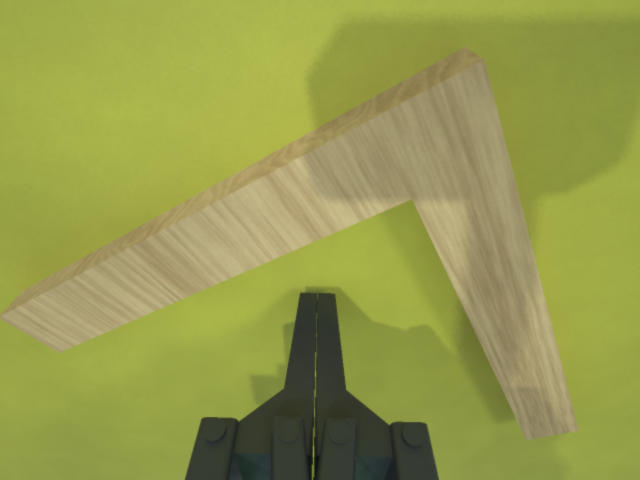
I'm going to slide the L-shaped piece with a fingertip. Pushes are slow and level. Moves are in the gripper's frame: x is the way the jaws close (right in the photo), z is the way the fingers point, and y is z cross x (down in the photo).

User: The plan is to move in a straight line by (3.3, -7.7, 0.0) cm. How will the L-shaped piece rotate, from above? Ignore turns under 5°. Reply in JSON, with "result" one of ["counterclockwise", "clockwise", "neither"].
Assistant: {"result": "clockwise"}

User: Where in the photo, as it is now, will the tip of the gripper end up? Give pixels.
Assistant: (506, 45)

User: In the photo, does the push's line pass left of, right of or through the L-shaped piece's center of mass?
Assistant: Left of it
